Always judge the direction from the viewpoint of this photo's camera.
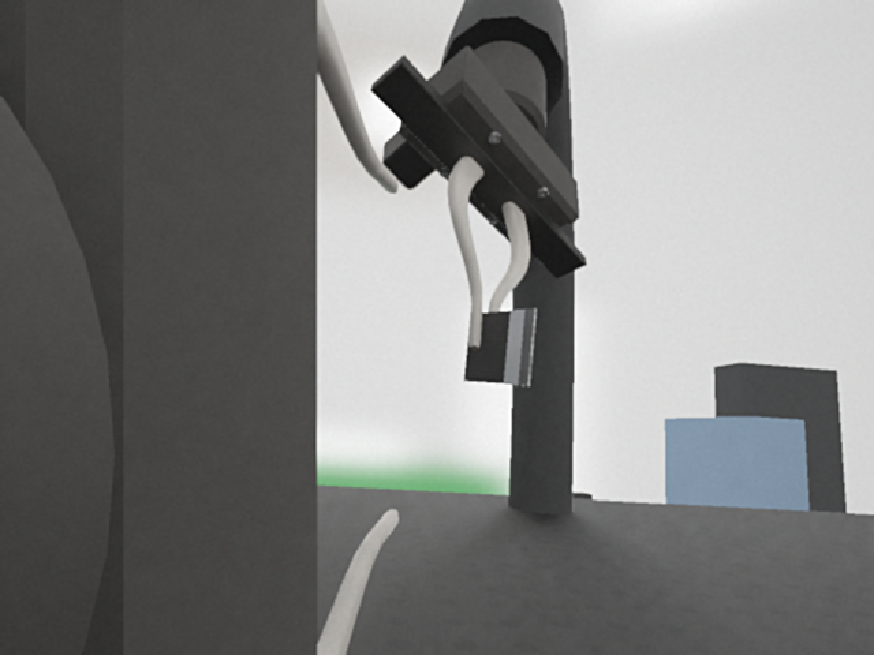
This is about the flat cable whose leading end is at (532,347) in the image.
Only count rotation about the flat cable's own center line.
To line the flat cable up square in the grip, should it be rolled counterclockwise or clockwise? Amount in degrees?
20° clockwise
